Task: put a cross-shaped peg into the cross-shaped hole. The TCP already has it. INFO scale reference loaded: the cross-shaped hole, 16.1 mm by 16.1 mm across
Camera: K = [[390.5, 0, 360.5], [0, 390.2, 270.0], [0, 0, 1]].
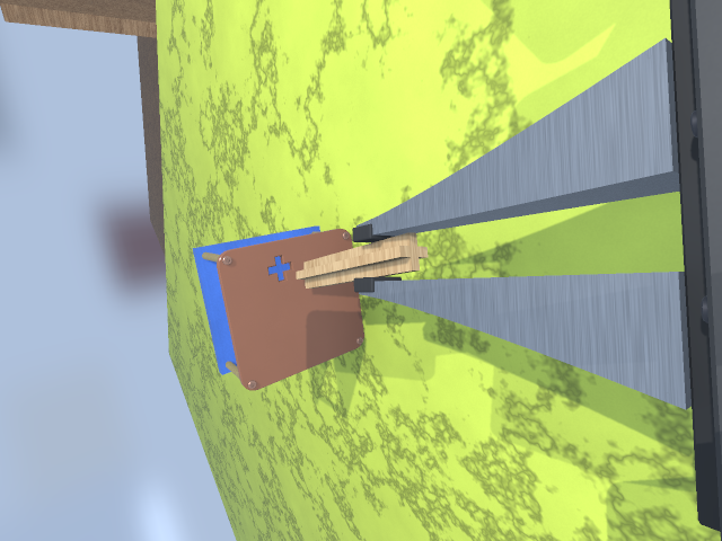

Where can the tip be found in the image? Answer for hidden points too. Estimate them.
(308, 275)

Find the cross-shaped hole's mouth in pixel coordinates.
(280, 268)

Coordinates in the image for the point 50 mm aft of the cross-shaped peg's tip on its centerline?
(357, 264)

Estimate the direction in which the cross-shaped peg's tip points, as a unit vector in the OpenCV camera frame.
[-0.60, 0.12, 0.79]

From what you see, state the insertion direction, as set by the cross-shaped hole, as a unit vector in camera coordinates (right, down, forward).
[-0.59, -0.09, 0.80]

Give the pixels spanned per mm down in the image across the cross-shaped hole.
1.6

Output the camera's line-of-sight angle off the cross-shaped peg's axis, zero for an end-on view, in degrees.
30 degrees

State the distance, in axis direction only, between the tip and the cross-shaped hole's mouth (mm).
27 mm

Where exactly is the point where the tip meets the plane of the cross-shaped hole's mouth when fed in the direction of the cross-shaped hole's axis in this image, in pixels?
(288, 271)

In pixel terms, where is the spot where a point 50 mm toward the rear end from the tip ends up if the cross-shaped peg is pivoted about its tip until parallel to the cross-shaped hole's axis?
(357, 285)

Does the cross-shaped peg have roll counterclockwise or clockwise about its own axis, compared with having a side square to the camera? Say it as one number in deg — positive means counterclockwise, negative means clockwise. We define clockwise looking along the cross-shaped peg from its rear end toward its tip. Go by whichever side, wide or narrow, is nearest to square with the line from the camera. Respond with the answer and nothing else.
-10

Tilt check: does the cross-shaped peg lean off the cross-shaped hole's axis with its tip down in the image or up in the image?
down

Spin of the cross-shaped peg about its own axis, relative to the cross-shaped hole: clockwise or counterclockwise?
clockwise

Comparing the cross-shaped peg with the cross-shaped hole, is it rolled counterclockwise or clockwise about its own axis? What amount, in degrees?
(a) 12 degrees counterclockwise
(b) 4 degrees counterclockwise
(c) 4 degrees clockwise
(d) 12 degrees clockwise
d

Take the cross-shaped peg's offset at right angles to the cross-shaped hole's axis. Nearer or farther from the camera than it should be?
farther

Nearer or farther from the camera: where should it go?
nearer
